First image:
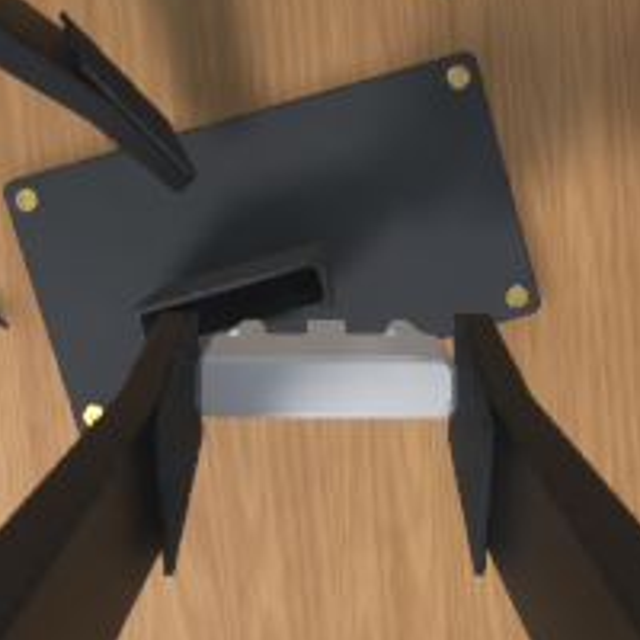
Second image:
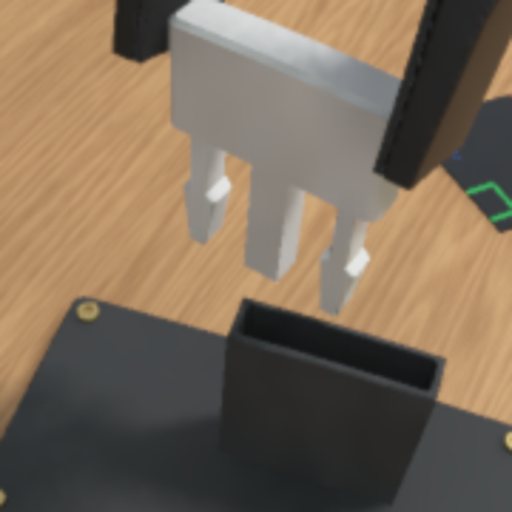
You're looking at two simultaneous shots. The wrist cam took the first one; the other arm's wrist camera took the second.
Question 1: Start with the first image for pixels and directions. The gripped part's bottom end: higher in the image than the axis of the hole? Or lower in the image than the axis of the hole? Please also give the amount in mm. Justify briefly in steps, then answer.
Leading end at (325, 337), hole at (232, 307)
Gap along the axis ≈ 4.8 mm
Pushed straight in, it lands at (326, 333)
Its miss has a component of 25.6 px toward the bottom of the picture
Scale that way ≈ 4.98 px/mm
Offset = 25.6 / 4.98 = 5.1 mm
Answer: lower, 5.1 mm

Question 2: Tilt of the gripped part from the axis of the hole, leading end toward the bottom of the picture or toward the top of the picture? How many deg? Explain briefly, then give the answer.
Leading end at (325, 337)
30 mm back along its center line: (326, 364)
If it were straight, that would be at (325, 364)
The difference has a component of 0.1 px toward the top of the picture
At about 5.86 px/mm, that's 0.1 / 5.86 = 0.0 mm
Its tail end leans asin(0.0 / 30) = 0° that way
Answer: 0 degrees

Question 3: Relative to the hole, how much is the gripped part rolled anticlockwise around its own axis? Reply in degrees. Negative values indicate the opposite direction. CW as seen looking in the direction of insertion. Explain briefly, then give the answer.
Across its leading end, its midline runs from (243, 336) to (408, 337)
Matched to the hole, that would run from (246, 359) to (405, 314)
So it's rolled about 16° clockwise
Answer: -16

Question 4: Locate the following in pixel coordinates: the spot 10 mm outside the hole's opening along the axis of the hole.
(228, 314)

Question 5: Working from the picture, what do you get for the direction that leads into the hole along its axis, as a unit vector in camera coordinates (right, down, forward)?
[-0.02, -0.11, 0.99]

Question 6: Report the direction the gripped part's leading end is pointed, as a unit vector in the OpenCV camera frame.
[-0.02, -0.11, 0.99]

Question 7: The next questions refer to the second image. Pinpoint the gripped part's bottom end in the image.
(269, 264)

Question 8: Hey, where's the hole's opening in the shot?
(338, 346)

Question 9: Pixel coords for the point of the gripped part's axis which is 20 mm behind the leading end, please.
(278, 188)

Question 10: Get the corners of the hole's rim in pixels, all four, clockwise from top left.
(248, 302), (439, 360), (431, 393), (235, 333)

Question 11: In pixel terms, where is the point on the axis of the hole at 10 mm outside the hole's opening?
(346, 312)

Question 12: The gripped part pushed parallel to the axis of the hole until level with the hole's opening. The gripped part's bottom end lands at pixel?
(267, 281)

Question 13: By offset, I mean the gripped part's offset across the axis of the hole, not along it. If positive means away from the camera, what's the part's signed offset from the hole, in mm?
+12.1 mm
